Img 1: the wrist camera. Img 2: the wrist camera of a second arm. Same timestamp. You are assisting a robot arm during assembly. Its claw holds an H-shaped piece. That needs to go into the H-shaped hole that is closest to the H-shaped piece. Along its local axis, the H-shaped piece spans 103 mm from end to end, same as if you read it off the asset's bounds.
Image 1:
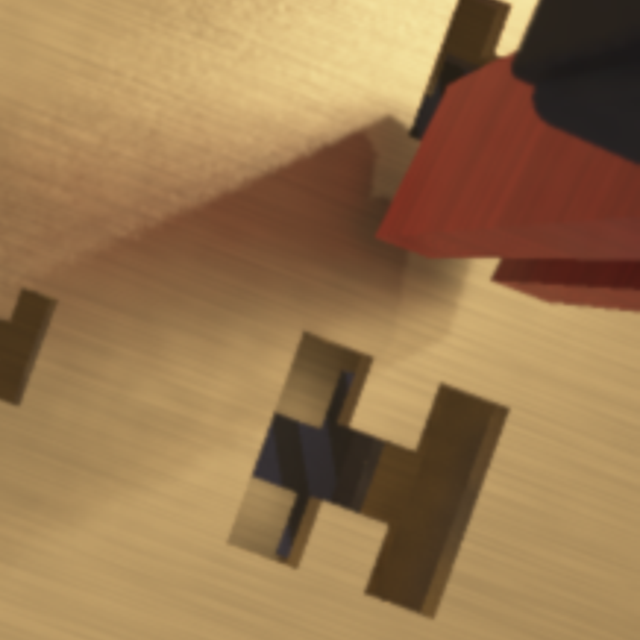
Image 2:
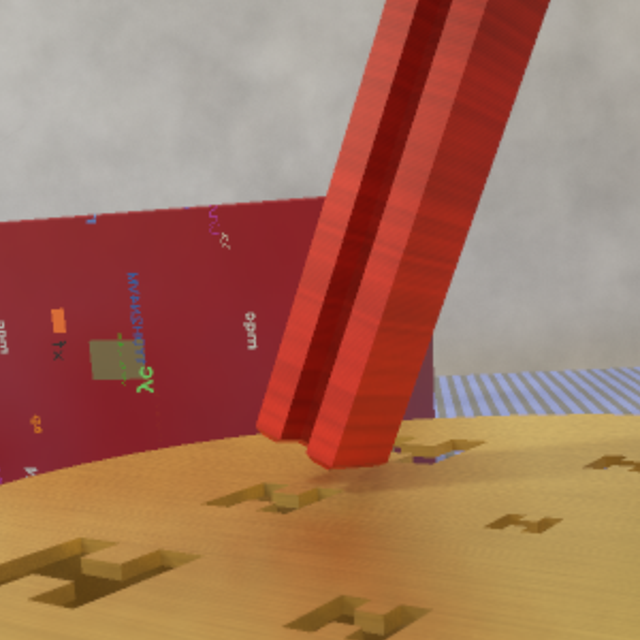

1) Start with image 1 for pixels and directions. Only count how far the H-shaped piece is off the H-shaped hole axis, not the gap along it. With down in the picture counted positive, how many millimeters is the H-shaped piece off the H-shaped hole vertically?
11.7 mm
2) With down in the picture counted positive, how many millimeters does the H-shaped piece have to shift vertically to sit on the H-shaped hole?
-11.7 mm
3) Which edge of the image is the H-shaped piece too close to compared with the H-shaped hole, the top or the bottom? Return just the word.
bottom
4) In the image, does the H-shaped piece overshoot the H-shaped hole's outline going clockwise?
Yes.
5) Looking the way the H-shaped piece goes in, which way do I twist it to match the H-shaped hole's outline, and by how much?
Counterclockwise, 3°
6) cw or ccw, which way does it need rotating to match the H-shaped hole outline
ccw
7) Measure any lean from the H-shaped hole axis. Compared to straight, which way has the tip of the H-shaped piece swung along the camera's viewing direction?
Away from the camera
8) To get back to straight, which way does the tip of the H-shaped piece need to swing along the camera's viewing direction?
Toward the camera
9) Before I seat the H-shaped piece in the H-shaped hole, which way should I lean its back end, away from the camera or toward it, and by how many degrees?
Away from the camera, by 21 degrees.
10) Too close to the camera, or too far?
Too close.
